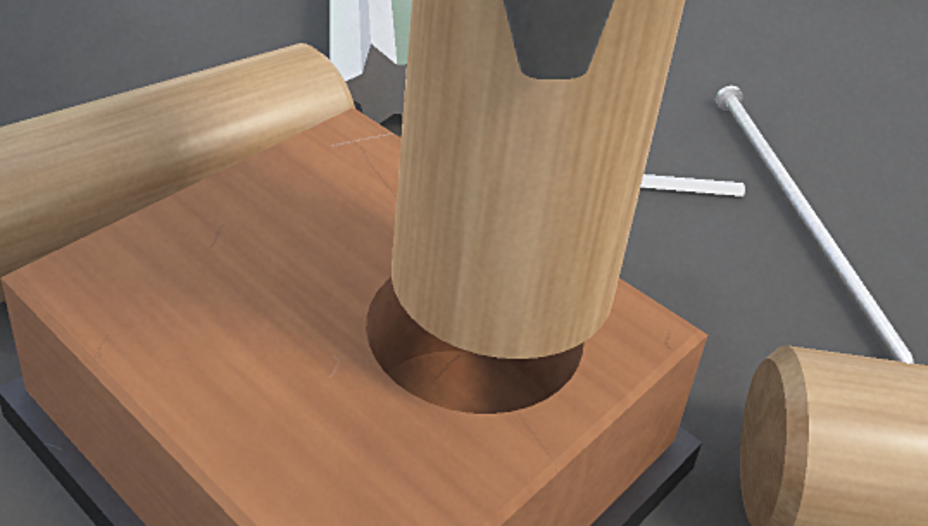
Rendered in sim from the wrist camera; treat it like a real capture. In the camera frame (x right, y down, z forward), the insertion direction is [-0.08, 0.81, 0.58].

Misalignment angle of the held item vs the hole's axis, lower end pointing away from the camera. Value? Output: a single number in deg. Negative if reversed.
-1
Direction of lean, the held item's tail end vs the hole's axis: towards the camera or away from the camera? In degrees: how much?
1° away
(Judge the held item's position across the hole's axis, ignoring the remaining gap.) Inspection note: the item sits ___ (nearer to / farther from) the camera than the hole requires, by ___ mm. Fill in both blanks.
Nearer to, 2.7 mm
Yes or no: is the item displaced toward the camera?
Yes
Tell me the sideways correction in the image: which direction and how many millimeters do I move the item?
Left, 2.3 mm
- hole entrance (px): [475, 327]
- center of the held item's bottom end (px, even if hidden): [500, 289]
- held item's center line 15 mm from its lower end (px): [516, 185]
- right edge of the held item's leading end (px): [592, 303]
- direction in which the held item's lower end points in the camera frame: [-0.08, 0.82, 0.56]
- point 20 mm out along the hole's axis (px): [492, 200]
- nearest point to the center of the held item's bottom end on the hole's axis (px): [482, 270]
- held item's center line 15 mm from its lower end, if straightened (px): [515, 186]
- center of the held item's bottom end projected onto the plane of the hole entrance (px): [491, 346]
